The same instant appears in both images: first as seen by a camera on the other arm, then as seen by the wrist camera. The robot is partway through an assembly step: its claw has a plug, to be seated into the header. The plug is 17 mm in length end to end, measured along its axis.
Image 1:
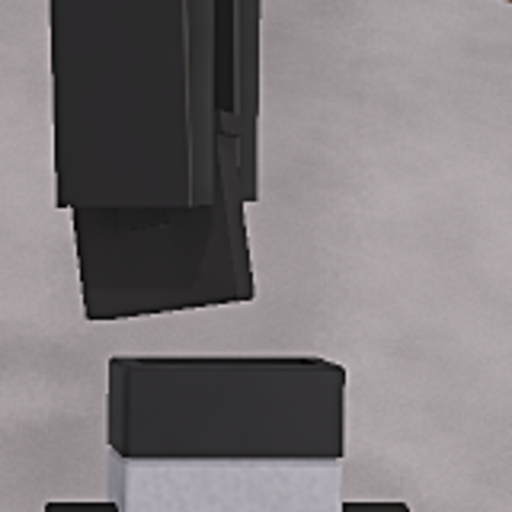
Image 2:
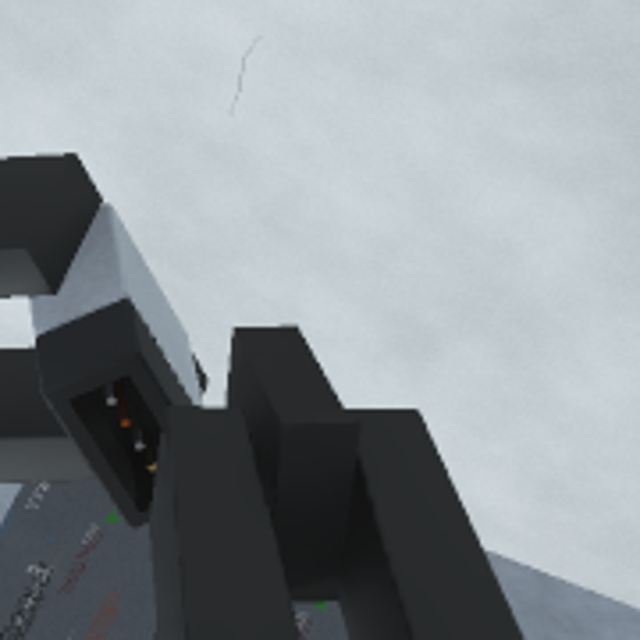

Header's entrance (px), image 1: (223,360)
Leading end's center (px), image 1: (170,310)
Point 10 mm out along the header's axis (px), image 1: (225,248)
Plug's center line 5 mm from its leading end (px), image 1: (163,258)
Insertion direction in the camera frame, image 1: [0.00, 1.00, 0.07]
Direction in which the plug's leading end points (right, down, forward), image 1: [0.12, 0.99, -0.06]
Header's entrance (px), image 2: (134,445)
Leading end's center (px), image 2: (256,402)
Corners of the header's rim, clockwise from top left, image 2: (67,400), (128,374), (199,489), (140,513)
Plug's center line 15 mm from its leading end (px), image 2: (302,497)
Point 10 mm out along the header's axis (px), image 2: (148,523)
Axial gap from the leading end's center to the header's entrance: 3.6 mm
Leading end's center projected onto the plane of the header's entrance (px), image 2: (249,375)
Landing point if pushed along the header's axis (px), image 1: (169,348)

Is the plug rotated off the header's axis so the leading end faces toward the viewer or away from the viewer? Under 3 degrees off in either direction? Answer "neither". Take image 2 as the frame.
Away

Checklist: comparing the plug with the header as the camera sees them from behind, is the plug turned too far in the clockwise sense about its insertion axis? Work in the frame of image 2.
Yes

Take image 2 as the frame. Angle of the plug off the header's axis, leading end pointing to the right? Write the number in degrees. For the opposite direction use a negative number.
-6

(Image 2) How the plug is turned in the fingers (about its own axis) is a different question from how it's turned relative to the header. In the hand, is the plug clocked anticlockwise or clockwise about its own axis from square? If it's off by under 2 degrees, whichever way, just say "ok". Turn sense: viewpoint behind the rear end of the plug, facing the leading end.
ok

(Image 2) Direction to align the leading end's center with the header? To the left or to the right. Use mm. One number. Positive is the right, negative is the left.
-11.0

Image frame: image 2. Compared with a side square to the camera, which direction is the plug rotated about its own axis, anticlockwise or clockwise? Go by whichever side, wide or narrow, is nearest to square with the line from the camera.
Clockwise

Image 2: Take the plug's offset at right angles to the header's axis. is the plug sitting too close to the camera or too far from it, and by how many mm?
too close to the camera, 5.3 mm

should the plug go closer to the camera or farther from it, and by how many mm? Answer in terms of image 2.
farther from the camera, 5.3 mm

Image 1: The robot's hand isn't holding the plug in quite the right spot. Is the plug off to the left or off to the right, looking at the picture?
It's off to the left.

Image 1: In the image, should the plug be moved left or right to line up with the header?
Right
